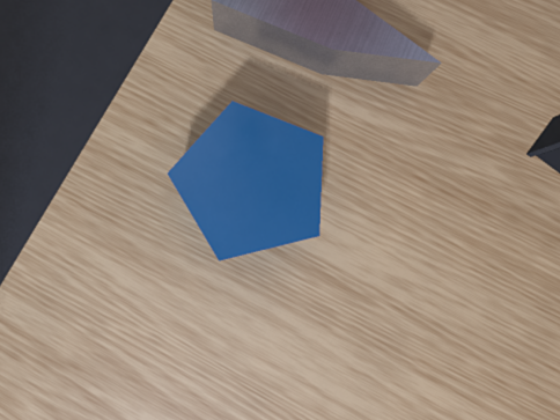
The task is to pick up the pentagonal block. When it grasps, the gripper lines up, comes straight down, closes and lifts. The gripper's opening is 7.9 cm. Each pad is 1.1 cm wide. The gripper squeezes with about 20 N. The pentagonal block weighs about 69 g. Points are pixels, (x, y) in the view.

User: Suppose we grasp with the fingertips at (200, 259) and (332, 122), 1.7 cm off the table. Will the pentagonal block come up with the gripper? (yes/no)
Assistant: yes
